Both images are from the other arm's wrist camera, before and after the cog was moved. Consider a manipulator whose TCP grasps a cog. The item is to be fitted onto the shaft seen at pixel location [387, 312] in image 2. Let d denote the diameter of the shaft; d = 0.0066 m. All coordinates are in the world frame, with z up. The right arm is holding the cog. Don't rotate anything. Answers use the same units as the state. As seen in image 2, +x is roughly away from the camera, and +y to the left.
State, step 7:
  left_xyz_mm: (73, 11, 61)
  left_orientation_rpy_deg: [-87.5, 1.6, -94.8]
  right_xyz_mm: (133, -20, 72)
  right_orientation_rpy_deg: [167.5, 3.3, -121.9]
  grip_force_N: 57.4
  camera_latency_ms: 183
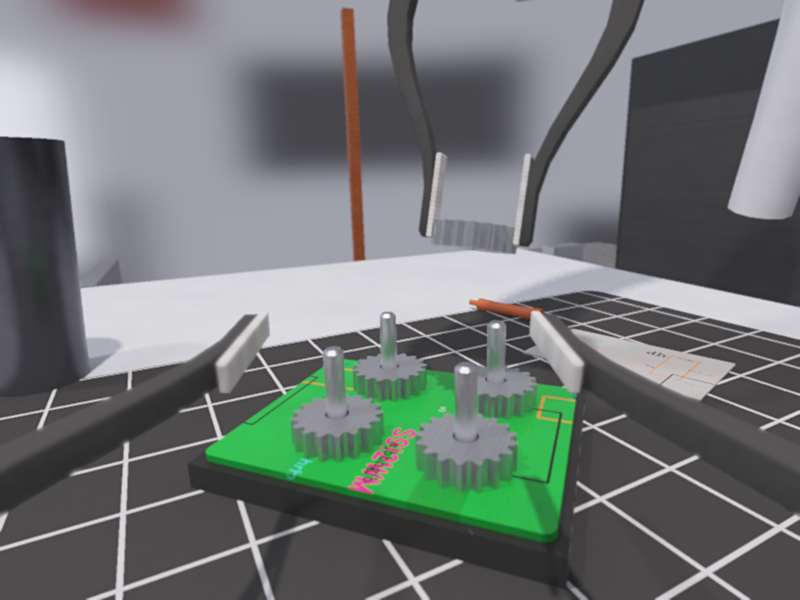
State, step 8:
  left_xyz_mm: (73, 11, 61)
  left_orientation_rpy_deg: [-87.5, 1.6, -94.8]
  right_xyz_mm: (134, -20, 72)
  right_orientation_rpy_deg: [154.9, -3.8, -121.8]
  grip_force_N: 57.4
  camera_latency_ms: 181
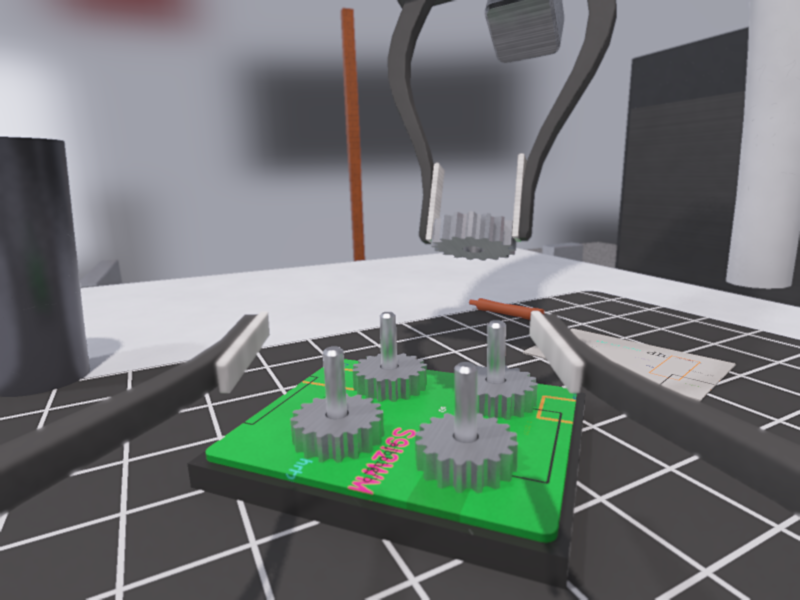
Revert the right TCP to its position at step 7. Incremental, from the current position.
(-1, 0, 0)

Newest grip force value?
57.4 N
